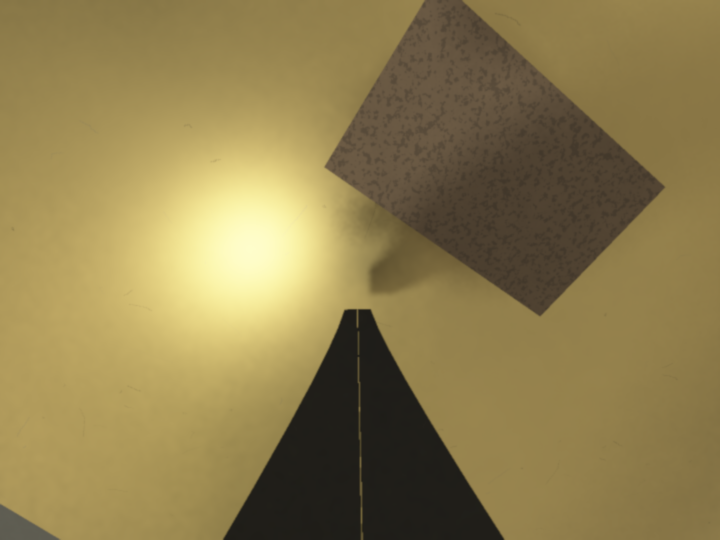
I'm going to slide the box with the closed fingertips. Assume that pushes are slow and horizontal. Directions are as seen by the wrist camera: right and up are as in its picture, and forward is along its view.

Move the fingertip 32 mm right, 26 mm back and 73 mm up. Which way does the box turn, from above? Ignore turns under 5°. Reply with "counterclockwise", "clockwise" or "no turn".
clockwise

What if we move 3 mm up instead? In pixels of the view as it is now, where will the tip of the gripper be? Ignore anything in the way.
(357, 314)
